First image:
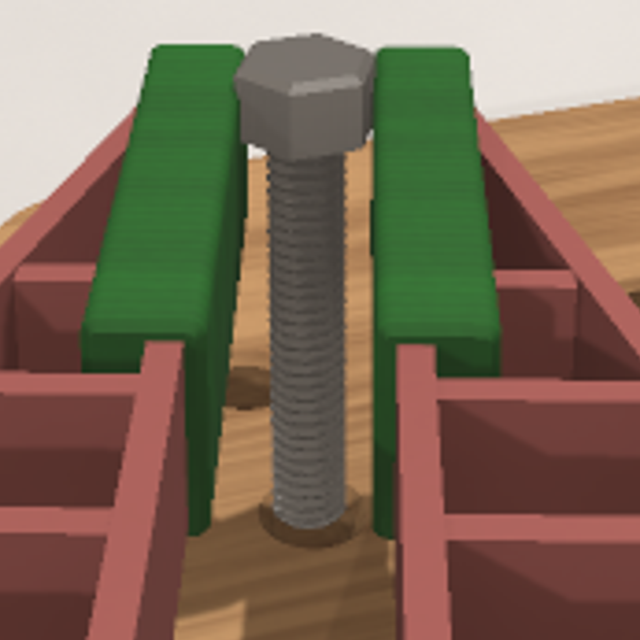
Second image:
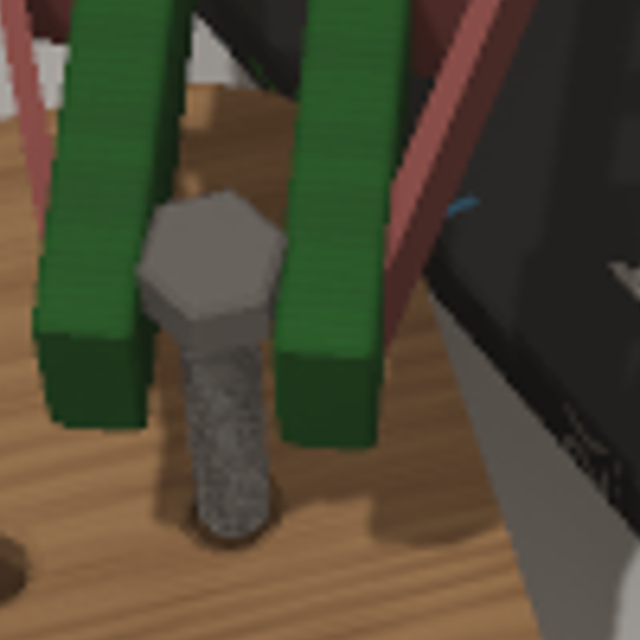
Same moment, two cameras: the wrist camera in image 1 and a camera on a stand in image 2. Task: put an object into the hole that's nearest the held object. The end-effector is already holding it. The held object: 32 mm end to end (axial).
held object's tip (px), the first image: (309, 507)
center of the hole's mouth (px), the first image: (313, 511)
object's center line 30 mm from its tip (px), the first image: (305, 91)
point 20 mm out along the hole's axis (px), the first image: (317, 254)
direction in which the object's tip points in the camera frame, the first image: [0.01, 0.93, 0.37]
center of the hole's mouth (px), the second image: (229, 506)
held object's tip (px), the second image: (233, 505)
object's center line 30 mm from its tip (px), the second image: (213, 269)
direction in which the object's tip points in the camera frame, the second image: [-0.06, 0.31, 0.95]
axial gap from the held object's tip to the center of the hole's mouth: 0 mm
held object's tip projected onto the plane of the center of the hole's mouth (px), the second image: (233, 507)
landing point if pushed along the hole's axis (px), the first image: (309, 511)
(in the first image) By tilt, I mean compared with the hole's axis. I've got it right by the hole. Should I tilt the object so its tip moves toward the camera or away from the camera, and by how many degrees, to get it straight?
Tip away from the camera, 4°
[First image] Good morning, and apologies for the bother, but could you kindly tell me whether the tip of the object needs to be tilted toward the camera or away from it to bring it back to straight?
Away
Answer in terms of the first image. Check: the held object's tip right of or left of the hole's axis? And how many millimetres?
0 mm
